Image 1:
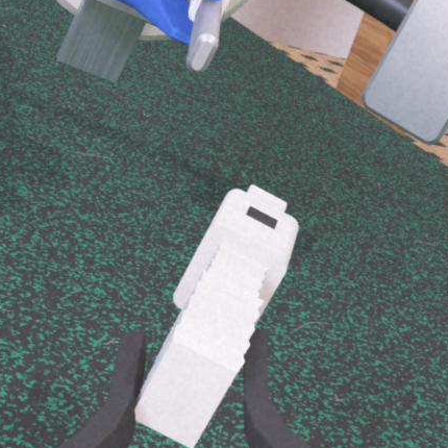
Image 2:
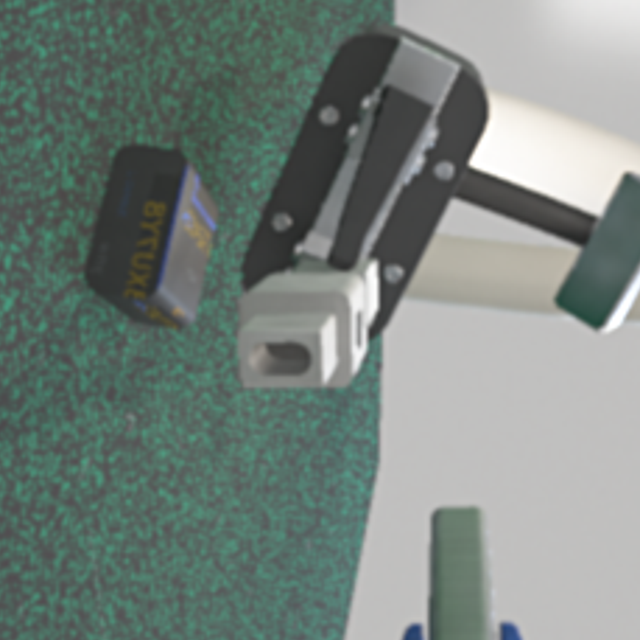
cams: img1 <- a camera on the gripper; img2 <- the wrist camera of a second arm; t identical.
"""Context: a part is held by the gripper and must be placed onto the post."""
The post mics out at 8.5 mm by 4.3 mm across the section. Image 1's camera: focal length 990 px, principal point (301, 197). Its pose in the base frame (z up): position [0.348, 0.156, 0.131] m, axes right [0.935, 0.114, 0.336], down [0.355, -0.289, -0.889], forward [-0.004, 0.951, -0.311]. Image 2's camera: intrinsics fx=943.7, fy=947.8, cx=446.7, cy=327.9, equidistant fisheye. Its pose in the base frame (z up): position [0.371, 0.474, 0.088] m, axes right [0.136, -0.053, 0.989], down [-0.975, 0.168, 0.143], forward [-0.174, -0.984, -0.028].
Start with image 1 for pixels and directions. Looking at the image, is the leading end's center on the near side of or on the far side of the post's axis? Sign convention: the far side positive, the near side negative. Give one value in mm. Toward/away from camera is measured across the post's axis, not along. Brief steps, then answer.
Image 1: leading end at (256, 218), post at (201, 55)
Image 2: leading end at (280, 358), post at (458, 514)
Let g be the gap along the axis, d the offset away from image 1's camera, and s the offset to the right in image 1
s ≈ 12.2 mm
In image 1 it looks 30.7 mm out along the axis: 0.3 g + 0.95 d - 0.1 s = 30.7
In image 2 it looks 22.2 mm out along the axis: 0.54 g + 0.34 d + 0.77 s = 22.2
Solving: g = 3.2 mm, d = 32.6 mm
Answer: 32.6
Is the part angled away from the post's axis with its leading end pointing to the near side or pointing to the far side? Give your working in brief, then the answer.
If it were straight, the part would be seen about 26° from end-on
It's seen about 22° from end-on
Its tail end leans 26 - 22 = 4° to the near side, so its leading end points to the far side
Answer: far side
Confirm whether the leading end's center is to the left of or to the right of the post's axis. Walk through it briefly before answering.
Leading end at (256, 218), post at (201, 55)
Gap along the axis ≈ 3.0 mm
Pushed straight on, it lands at (255, 211)
Its miss has a component of 61.4 px right
Scale that way ≈ 5.04 px/mm
Offset = 61.4 / 5.04 = 12.2 mm
Answer: right
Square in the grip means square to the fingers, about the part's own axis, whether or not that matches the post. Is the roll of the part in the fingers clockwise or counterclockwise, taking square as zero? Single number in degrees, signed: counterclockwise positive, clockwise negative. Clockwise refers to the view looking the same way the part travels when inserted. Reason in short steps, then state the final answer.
Across its leading end, its midline runs from (237, 208) to (274, 228)
Square in the fingers, that would run from (235, 217) to (276, 219)
So it's rolled about 27° clockwise
Answer: -27
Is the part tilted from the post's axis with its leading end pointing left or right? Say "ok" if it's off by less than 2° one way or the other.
right
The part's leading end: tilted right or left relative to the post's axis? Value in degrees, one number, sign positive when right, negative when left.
9
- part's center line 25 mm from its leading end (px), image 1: (235, 267)
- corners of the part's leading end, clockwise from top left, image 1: (251, 183), (288, 202), (260, 252), (224, 233)
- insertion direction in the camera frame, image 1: [-0.05, -0.42, 0.90]
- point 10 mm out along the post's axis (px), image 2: (458, 480)
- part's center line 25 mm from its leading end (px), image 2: (308, 324)
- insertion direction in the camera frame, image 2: [0.00, 0.37, -0.93]
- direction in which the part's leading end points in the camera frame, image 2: [-0.02, 0.20, -0.98]
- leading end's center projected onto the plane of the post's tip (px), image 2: (276, 367)
